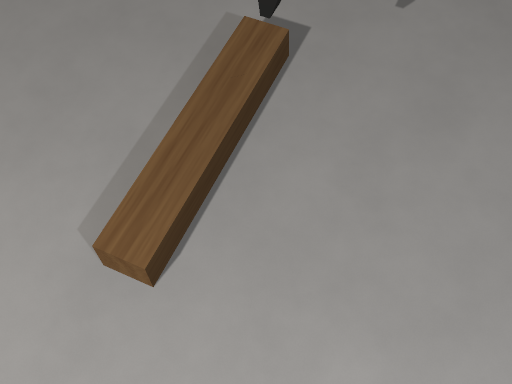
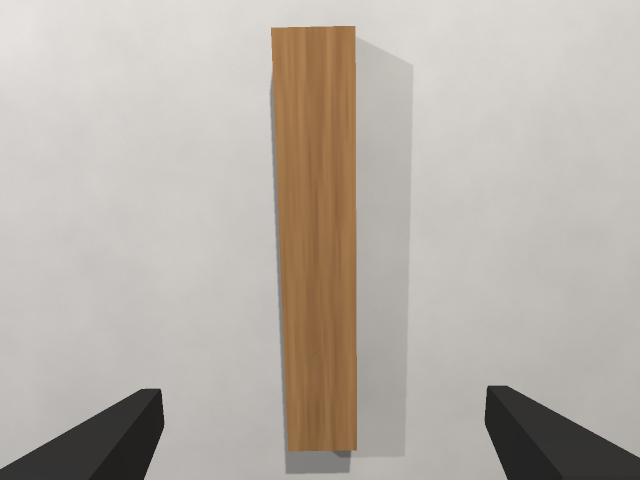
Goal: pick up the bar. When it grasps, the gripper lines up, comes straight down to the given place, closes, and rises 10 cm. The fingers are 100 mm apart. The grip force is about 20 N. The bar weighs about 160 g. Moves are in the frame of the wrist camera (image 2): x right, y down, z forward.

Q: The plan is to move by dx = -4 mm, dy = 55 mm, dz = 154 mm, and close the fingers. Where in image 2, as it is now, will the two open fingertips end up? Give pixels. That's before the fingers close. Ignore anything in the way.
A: [233, 416] and [399, 415]

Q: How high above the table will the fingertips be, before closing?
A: 9 mm

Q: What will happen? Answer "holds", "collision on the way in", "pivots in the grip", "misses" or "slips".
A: holds
